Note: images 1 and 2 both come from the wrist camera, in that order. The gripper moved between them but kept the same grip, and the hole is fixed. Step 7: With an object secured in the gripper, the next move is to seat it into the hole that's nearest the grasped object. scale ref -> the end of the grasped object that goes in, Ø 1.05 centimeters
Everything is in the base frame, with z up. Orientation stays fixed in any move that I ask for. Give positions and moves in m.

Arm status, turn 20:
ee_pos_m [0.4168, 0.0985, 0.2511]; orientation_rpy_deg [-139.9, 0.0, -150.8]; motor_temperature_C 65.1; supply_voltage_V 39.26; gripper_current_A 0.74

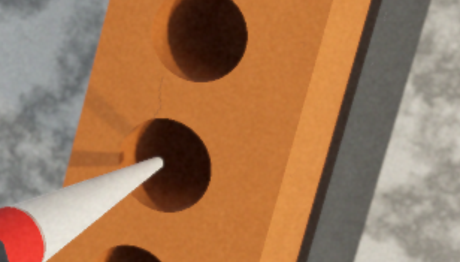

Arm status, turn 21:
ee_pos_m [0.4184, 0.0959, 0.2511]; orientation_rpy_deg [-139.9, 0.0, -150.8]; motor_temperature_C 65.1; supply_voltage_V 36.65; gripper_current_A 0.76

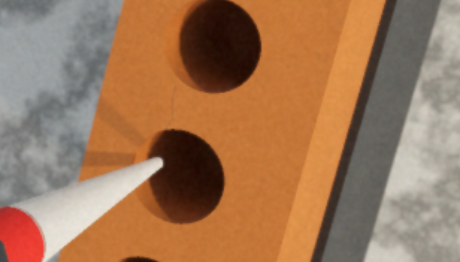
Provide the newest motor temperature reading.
65.1 C
